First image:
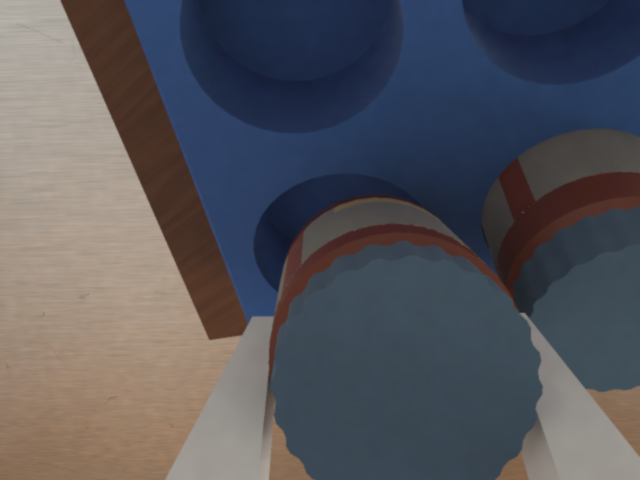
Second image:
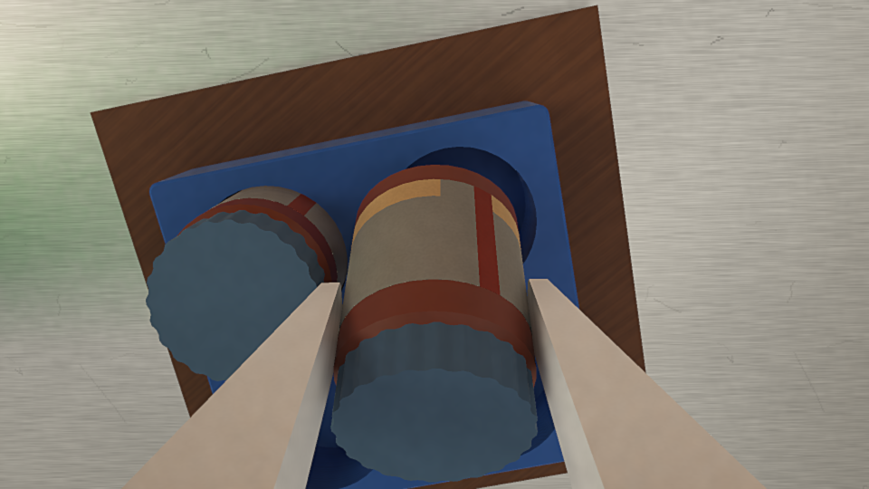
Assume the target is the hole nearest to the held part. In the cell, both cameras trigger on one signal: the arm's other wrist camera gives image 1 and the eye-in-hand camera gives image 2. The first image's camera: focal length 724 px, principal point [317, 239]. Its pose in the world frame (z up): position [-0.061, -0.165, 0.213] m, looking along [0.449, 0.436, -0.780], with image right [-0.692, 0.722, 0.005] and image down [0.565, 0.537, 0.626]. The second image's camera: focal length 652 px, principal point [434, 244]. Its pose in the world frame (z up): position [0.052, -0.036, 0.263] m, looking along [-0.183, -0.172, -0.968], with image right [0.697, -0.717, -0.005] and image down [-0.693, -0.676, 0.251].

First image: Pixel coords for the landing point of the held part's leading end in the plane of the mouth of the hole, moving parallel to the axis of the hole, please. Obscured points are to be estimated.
[370, 254]

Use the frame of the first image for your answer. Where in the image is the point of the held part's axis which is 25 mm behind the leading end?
[382, 312]

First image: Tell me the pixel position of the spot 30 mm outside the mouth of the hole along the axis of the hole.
[347, 328]

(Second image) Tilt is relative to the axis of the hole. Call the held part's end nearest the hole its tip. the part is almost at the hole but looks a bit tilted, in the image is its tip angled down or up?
its tip is angled up.

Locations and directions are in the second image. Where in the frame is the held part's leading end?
[436, 226]

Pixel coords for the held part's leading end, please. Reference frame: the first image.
[373, 284]

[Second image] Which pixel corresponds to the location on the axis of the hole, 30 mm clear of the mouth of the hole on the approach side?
[463, 248]

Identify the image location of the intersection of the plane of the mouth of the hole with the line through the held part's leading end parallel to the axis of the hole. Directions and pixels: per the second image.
[436, 217]

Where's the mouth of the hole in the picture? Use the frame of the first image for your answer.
[343, 248]

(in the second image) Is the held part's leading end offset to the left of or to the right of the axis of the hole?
Left

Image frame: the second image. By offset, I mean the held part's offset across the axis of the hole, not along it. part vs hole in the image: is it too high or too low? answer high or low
high

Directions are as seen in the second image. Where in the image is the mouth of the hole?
[459, 224]

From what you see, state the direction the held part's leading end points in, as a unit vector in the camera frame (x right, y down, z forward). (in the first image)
[-0.01, -0.19, 0.98]

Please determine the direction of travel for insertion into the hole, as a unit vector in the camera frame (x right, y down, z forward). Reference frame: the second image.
[0.00, -0.25, 0.97]

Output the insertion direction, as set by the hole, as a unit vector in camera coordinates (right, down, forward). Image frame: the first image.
[-0.01, -0.63, 0.78]
